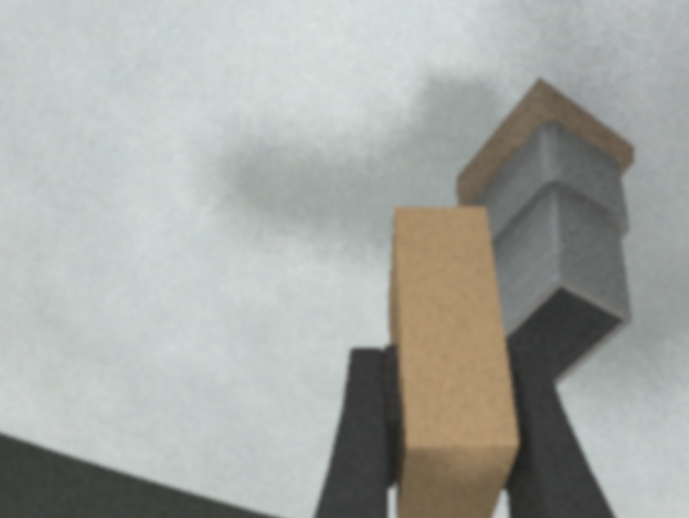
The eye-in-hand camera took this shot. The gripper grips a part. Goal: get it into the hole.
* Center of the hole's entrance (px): x=551, y=341
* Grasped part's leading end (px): x=433, y=257
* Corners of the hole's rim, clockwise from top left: x=480, y=361, x=560, y=285, x=624, y=320, x=543, y=390
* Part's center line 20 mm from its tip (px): x=442, y=357
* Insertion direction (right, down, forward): [0.11, -0.70, 0.70]
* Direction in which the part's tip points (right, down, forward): [-0.02, -0.78, 0.63]
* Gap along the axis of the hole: 3.4 mm
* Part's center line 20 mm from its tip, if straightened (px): x=425, y=348
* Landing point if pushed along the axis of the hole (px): x=435, y=243
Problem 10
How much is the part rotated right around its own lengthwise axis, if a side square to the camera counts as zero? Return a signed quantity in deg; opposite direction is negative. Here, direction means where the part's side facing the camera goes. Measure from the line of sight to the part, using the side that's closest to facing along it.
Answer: 8
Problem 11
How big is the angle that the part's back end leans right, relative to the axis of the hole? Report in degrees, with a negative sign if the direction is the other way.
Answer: 7
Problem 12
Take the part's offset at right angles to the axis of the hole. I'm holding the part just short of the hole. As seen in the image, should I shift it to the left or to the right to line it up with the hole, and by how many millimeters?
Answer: To the right, 20.6 mm
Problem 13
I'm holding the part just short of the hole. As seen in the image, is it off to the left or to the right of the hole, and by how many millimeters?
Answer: To the left, 20.6 mm
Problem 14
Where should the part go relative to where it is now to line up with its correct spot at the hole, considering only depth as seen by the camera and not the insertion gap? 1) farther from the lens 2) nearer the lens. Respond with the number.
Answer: 1
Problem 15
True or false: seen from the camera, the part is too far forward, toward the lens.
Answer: True
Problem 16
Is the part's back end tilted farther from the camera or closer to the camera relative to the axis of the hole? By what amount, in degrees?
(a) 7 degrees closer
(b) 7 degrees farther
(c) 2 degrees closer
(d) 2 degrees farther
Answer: b
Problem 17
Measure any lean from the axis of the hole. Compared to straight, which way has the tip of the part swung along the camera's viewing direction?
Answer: Toward the camera
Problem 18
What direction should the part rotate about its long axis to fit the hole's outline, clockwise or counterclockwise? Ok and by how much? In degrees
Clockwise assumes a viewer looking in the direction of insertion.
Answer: 27 degrees clockwise
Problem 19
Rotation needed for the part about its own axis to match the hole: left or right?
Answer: Right
